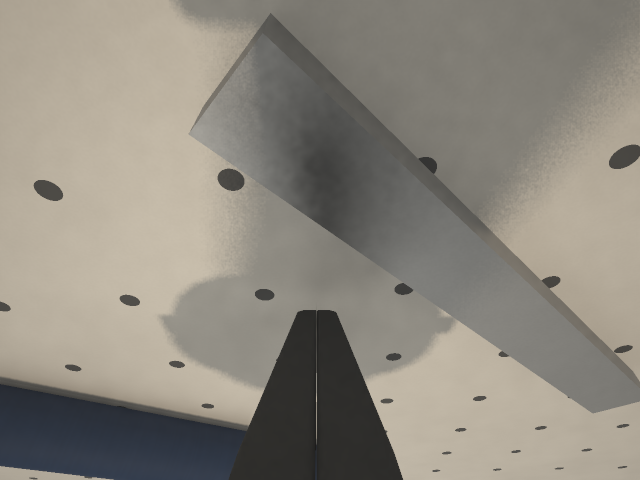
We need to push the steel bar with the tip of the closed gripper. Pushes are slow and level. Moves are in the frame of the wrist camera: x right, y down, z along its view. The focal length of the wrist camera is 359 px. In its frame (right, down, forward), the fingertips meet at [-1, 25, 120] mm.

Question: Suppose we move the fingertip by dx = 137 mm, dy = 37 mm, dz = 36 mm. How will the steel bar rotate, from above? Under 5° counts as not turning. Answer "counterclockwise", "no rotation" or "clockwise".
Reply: counterclockwise

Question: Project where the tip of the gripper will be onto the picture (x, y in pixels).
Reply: [632, 380]

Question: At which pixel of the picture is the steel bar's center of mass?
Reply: [502, 301]

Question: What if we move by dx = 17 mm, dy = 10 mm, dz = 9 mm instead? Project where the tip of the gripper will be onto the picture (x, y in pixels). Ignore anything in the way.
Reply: [364, 335]
